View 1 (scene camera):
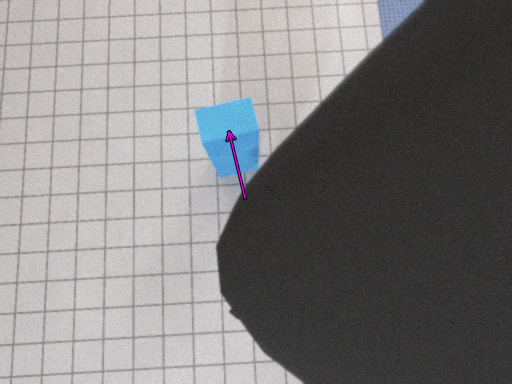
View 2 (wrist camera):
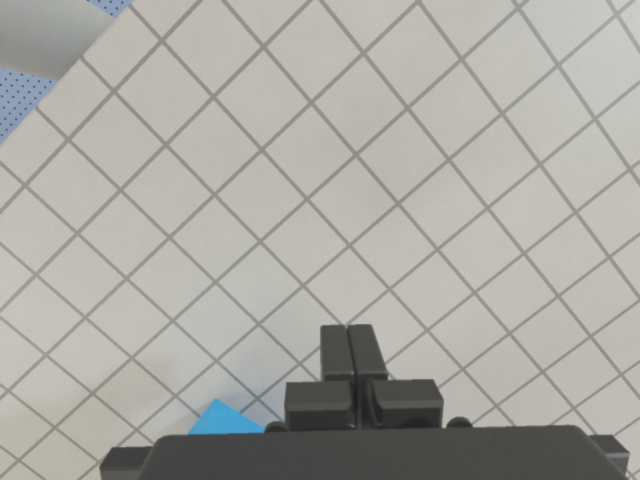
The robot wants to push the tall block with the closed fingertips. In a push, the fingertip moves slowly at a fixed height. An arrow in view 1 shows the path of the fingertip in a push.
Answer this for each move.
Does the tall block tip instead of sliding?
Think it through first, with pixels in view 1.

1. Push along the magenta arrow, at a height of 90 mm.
Center of mass: (232, 145)
Path: (245, 198) to (229, 132)
The push is 90 mm up, and the edge of the base is 13 mm past the center of mass.
Tipping takes table friction over about 0.1, and most tables have more.
Answer: Yes
